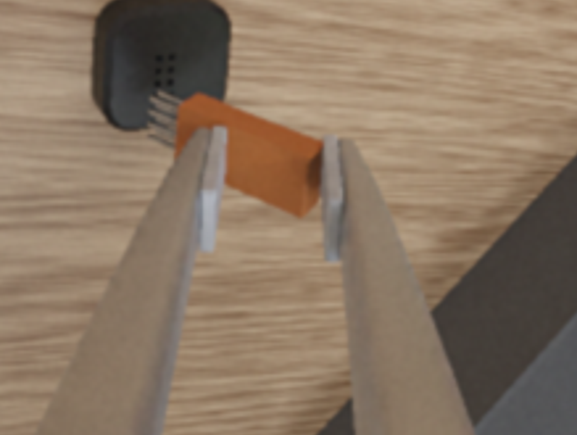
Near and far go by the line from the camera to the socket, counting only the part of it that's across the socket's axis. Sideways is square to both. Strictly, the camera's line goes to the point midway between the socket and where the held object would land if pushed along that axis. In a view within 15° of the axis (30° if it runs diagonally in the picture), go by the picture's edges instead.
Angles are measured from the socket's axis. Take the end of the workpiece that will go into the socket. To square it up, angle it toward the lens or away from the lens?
Away from the lens

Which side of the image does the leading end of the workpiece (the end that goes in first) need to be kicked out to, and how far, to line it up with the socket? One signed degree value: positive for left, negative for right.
-23°

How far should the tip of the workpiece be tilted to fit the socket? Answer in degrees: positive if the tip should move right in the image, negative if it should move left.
+23°

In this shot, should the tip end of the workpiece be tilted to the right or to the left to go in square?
It should be tilted to the right.

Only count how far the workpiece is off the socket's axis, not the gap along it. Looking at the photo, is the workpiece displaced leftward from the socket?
Yes

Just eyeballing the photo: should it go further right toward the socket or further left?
It should go further right.
